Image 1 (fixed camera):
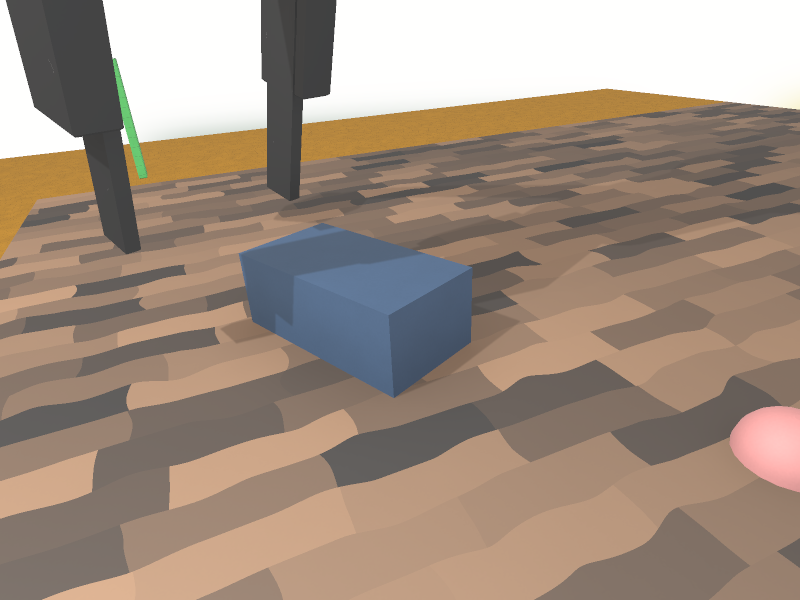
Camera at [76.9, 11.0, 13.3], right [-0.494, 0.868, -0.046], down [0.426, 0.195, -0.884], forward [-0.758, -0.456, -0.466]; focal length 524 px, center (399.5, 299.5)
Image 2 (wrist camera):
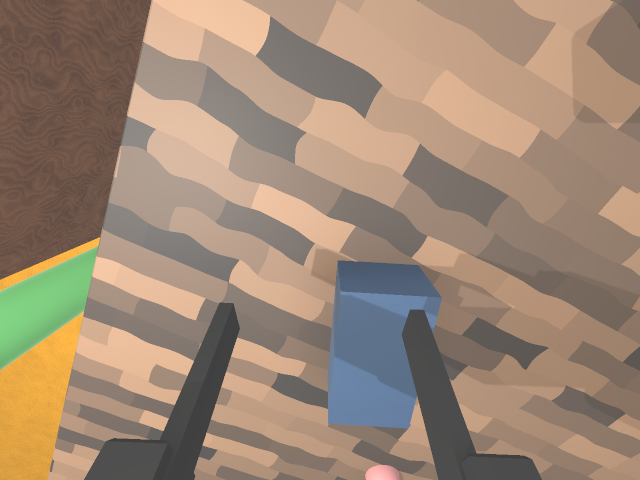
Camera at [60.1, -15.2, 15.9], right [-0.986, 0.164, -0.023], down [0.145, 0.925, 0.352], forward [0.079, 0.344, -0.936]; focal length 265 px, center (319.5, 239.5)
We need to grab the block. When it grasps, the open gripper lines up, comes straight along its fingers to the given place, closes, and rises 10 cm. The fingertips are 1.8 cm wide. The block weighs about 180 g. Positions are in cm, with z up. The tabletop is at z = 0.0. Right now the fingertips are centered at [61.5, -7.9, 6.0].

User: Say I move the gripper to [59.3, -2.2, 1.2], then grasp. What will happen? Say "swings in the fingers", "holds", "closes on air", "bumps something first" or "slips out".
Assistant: holds

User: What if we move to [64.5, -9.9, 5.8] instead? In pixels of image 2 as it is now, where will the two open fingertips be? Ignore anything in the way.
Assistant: [161, 283] and [331, 289]

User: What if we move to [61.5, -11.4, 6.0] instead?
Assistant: [214, 244] and [400, 250]
